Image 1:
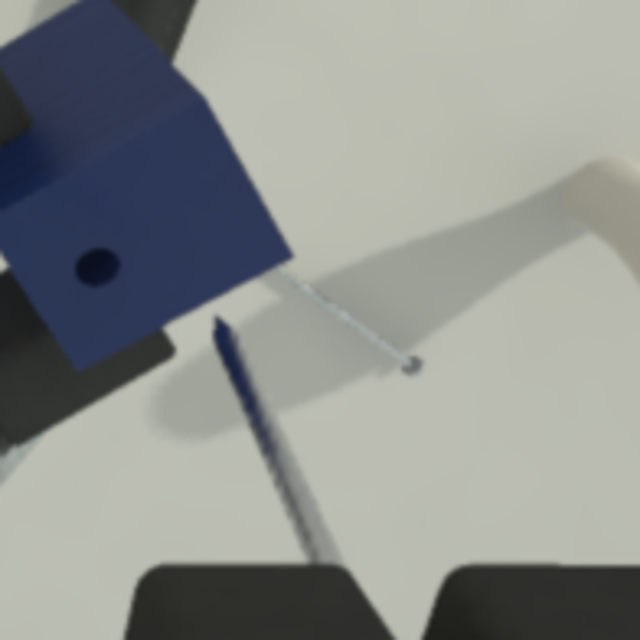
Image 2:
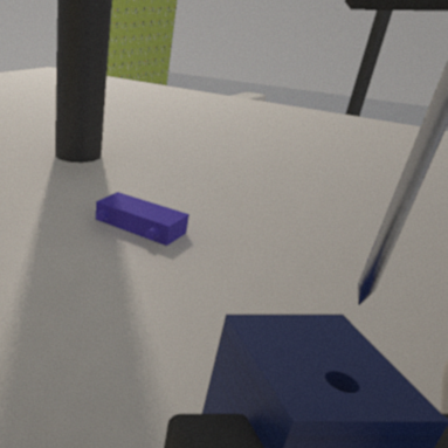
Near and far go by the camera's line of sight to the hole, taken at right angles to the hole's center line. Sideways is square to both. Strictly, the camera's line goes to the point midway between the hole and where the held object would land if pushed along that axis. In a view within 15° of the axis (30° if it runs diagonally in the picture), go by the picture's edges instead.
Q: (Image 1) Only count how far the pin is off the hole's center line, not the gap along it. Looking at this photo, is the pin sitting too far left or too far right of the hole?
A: It's sitting too far right.
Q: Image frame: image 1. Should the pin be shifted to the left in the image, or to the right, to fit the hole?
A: It should be shifted to the left.
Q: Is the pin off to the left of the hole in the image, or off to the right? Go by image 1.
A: It's off to the right.
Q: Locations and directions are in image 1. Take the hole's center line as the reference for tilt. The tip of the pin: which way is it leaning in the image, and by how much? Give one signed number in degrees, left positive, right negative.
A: -7.6°
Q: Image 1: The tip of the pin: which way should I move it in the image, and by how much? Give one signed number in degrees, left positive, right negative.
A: 7.6°
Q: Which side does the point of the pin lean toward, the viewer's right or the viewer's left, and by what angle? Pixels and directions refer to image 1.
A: The viewer's right, 7.6°
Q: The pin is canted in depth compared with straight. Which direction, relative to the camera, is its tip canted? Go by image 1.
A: Away from the camera
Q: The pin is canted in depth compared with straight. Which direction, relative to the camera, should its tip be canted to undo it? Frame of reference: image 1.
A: Toward the camera
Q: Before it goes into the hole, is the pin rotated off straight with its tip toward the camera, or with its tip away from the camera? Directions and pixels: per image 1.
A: It's rotated with its tip away from the camera.
